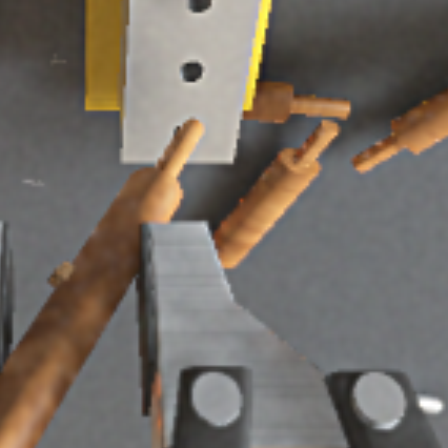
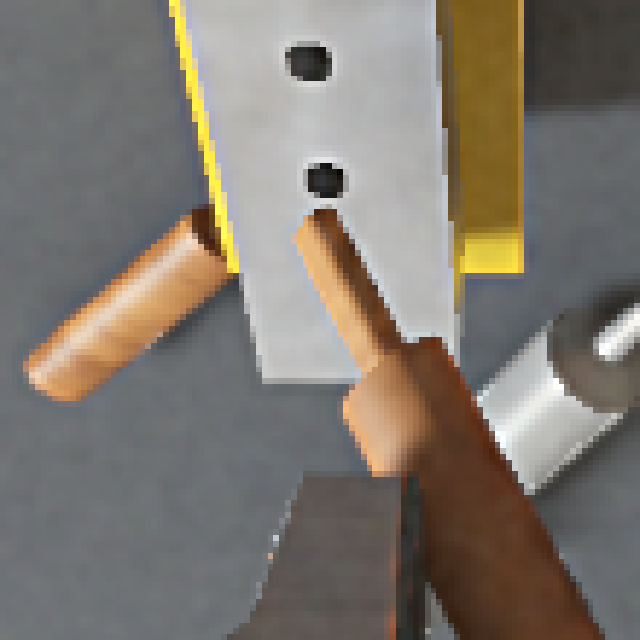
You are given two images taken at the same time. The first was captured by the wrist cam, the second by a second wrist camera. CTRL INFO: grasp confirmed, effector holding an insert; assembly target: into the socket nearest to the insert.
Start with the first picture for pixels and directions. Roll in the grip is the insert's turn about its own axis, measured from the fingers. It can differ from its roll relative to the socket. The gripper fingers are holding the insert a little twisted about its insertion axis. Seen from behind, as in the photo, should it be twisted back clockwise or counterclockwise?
Counterclockwise
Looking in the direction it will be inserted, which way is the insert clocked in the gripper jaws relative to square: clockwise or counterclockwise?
Clockwise
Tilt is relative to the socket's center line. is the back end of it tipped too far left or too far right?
left
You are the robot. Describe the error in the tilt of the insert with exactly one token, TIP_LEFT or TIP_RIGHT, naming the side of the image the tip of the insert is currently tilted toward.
TIP_RIGHT
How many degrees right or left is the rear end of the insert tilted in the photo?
27.0° left.
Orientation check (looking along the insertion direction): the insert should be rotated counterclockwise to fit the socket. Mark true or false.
True
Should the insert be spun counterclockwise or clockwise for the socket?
Counterclockwise
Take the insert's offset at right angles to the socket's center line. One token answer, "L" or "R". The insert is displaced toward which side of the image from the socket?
L
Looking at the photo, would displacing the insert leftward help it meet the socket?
No
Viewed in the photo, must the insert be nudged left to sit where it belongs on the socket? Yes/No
No
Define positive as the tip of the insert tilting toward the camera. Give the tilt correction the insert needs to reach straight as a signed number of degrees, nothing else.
12.8
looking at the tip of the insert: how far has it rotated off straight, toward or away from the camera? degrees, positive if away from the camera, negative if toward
+12.8°
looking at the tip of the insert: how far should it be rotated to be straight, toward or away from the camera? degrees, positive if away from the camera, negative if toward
-12.8°
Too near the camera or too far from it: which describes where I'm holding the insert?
Too near the camera.
